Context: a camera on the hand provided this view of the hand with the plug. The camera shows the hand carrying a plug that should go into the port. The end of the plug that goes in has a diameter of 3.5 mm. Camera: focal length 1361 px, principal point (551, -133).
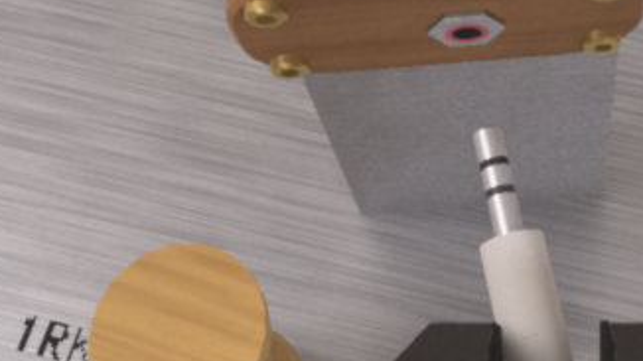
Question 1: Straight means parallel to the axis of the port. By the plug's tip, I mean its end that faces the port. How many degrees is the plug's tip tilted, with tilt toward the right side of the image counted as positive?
-9°
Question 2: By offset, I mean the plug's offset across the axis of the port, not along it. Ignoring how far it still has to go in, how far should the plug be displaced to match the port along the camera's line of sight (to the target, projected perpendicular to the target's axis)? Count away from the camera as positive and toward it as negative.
-6.5 mm
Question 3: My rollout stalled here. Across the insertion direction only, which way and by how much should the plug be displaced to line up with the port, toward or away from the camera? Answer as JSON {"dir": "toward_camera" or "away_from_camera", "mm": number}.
{"dir": "toward_camera", "mm": 6.5}
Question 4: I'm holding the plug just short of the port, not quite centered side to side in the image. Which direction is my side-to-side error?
Rightward.
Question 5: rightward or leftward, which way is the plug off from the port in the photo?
rightward
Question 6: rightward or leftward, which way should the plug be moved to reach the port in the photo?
leftward
